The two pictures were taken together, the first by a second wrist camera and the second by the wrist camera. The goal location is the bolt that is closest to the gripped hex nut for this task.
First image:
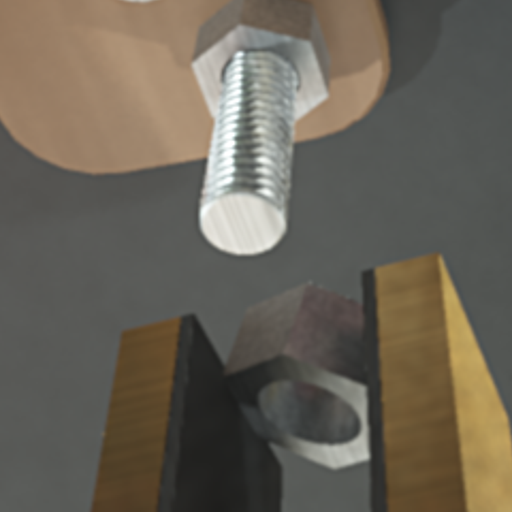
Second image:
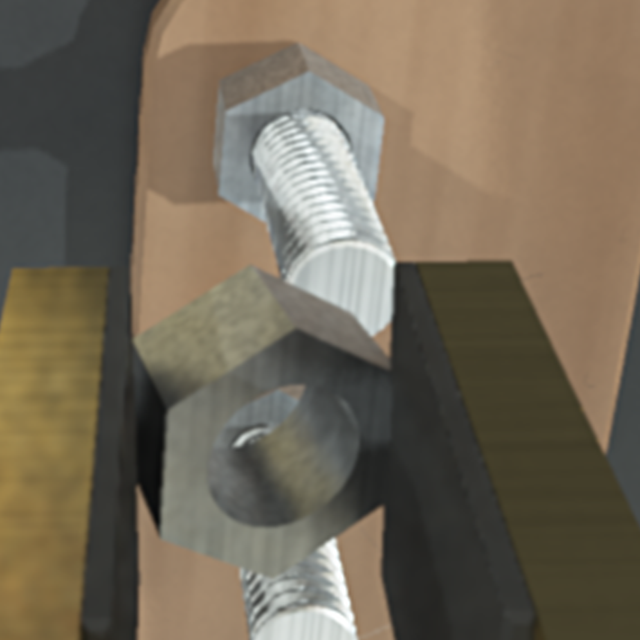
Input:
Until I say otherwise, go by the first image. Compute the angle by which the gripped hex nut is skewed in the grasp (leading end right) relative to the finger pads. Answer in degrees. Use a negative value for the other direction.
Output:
17.0
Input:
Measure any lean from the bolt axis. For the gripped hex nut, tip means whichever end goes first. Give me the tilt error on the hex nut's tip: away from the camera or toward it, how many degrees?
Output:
Toward the camera, 6.6°
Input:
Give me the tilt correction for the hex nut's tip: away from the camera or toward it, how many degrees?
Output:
Away from the camera, 6.6°
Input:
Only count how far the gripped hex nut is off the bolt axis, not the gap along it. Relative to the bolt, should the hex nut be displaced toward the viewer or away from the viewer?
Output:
Away from the viewer
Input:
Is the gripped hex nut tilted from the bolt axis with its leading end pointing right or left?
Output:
right
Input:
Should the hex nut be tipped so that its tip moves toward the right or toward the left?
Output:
Its tip should move toward the left.
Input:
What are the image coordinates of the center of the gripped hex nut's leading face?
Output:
[332, 339]
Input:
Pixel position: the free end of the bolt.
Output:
[242, 225]
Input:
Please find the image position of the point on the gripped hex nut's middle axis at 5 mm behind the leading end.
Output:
[316, 393]
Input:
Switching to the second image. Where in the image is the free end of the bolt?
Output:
[345, 295]
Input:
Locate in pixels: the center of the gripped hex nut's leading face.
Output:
[238, 382]
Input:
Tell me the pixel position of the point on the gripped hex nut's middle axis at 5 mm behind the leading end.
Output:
[271, 436]
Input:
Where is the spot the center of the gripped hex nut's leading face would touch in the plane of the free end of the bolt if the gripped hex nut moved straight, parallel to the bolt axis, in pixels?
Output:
[220, 265]
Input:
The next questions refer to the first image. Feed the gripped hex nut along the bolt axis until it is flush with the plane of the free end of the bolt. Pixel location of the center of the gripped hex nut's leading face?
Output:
[336, 226]
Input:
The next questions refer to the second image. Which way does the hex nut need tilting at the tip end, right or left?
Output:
Right
